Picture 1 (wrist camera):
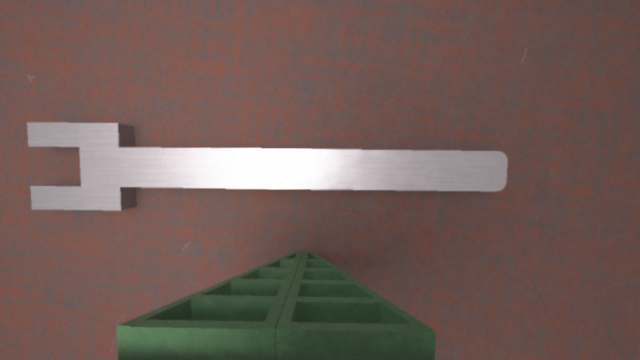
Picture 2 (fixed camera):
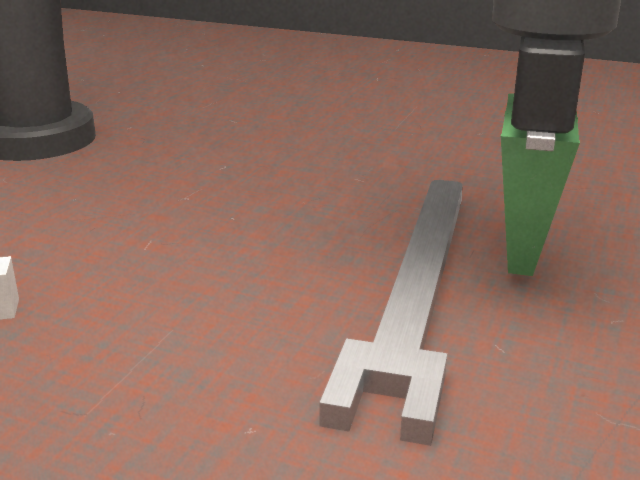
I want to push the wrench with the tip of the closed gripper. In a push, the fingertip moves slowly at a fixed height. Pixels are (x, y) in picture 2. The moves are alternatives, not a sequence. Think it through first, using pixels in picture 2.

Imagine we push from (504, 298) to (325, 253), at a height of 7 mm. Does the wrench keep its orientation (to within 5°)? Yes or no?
Center of mass: (416, 287)
Looking along the push, its line passes 9 mm right of the center of mass.
Pushing on the right turns it counterclockwise.
Answer: No

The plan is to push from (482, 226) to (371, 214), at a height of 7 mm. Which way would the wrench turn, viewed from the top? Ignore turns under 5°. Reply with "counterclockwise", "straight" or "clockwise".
Center of mass: (416, 287)
Looking along the push, its line passes 78 mm right of the center of mass.
Pushing on the right turns it counterclockwise.
Answer: counterclockwise

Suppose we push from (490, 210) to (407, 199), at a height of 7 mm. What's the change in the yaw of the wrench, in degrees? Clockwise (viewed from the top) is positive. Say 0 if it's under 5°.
Center of mass: (416, 287)
Looking along the push, its line passes 102 mm right of the center of mass.
Pushing on the right turns it counterclockwise.
Answer: -14

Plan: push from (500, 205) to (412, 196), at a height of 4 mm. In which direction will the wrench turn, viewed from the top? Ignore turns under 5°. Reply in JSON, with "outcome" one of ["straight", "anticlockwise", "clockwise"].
Center of mass: (416, 287)
Looking along the push, its line passes 117 mm right of the center of mass.
Pushing on the right turns it counterclockwise.
Answer: {"outcome": "anticlockwise"}
